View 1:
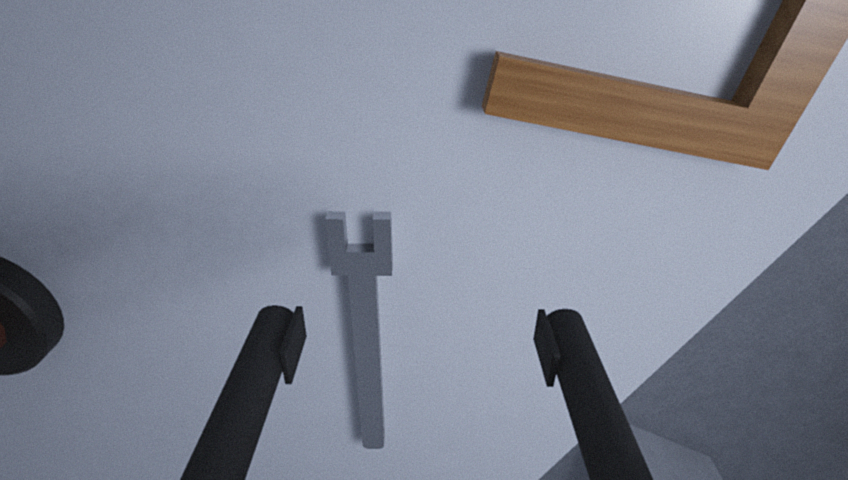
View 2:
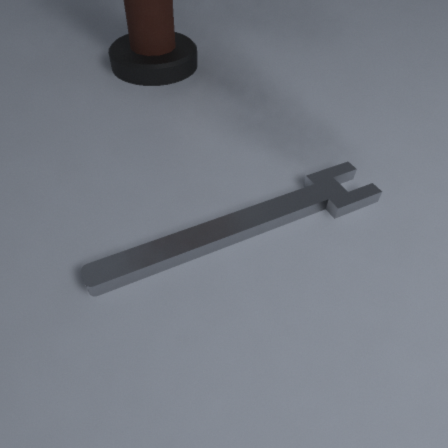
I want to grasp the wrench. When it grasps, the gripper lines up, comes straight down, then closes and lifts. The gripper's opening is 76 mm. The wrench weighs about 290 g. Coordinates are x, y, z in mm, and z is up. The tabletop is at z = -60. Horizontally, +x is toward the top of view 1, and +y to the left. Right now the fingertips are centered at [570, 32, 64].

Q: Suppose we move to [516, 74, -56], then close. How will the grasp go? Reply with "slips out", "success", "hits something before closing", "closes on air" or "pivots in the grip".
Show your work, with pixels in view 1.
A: Open fingertips: [289, 261] and [415, 262]
Their height above the table: 4 mm
Way in: clear.
The fingers overlap it by 5 mm from their tips.
Width at the pads: 36 mm
Once gripped, the pads press on it head-on.
Weight: about 290 g
Center of mass: [366, 336], 57 mm horizontally from the middle of where it's gripped
The pads can hold that.
Answer: success

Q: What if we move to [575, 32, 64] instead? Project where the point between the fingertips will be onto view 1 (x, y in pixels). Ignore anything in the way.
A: [420, 309]

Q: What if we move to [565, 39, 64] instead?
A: [400, 332]

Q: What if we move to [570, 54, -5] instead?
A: [373, 223]

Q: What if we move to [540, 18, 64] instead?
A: [458, 386]

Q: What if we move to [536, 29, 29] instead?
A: [428, 329]

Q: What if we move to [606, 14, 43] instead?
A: [473, 195]

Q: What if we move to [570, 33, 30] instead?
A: [419, 265]

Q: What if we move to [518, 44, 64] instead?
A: [389, 427]
